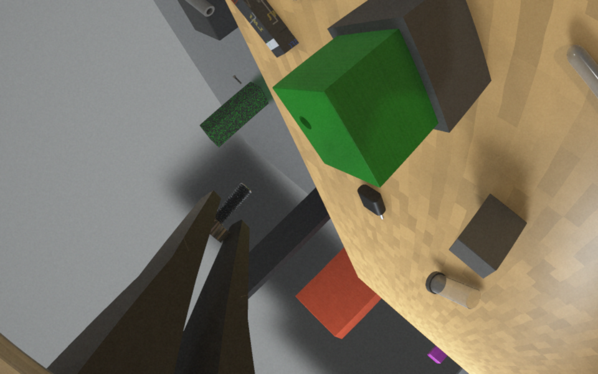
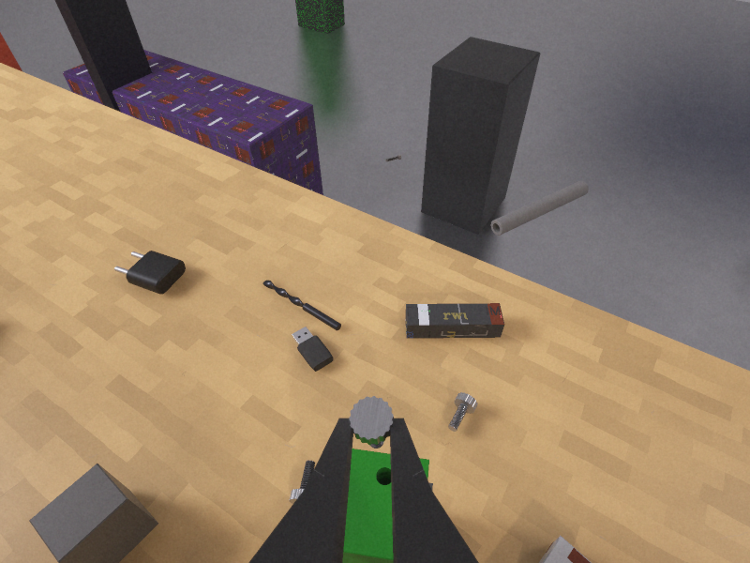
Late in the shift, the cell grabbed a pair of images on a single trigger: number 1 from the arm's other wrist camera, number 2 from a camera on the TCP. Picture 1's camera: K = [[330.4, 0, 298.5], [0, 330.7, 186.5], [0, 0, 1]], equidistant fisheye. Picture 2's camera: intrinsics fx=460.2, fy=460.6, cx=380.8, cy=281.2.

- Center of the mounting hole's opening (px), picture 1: (305, 122)
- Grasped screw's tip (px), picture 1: (246, 187)
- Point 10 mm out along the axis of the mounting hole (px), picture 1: (288, 138)
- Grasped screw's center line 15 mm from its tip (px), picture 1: (221, 215)
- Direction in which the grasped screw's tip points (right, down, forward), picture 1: [0.63, -0.74, 0.23]
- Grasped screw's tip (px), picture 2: (376, 440)
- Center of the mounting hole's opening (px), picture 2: (384, 476)
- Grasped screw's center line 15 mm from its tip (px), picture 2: (373, 426)
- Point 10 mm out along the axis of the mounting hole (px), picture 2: (384, 467)
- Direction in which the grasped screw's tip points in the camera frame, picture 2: [0.06, 0.60, 0.80]
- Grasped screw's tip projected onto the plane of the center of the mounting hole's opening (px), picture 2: (377, 476)
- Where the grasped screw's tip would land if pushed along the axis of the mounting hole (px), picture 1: (309, 128)
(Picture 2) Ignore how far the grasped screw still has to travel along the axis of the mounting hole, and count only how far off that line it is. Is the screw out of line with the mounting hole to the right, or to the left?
left
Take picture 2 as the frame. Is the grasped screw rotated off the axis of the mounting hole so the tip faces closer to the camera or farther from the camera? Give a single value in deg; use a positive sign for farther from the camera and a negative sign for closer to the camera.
+5
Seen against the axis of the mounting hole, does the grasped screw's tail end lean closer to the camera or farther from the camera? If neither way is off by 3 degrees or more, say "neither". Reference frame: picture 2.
Closer
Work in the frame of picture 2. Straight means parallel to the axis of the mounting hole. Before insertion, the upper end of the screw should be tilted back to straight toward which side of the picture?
Right
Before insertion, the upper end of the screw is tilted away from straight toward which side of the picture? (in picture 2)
Left
